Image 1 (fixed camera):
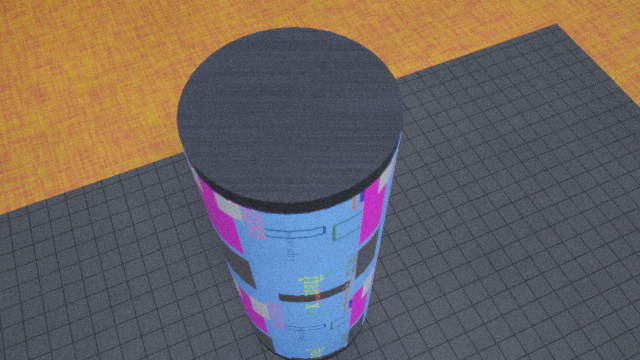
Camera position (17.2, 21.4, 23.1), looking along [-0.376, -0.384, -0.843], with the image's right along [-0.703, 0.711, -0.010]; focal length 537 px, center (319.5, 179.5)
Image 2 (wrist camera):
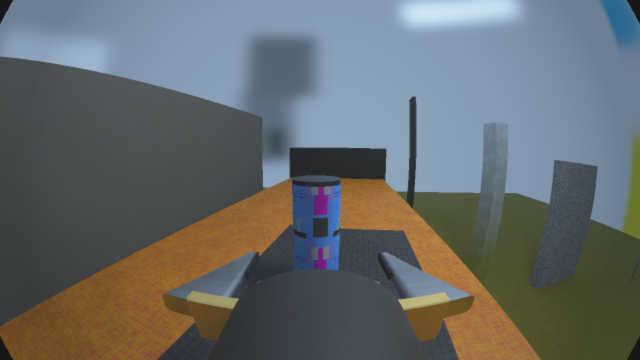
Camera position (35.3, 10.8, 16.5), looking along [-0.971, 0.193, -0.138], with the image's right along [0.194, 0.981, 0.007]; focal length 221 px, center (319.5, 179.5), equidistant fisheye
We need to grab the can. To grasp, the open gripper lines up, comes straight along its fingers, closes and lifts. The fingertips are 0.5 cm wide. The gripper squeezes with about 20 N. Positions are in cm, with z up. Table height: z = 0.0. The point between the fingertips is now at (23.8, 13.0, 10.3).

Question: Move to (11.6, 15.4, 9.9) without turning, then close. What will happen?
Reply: It's held firmly, and lifts cleanly.

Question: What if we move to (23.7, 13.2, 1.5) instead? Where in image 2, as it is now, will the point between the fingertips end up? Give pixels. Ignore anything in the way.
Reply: (319, 349)

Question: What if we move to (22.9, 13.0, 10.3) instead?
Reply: (315, 250)

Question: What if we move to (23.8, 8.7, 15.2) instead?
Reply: (237, 175)

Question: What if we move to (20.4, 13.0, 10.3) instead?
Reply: (309, 235)

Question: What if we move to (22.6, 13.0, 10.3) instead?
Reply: (314, 248)

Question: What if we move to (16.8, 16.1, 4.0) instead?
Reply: (335, 276)

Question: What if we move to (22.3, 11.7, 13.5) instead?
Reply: (292, 200)

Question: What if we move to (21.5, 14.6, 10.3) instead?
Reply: (334, 239)
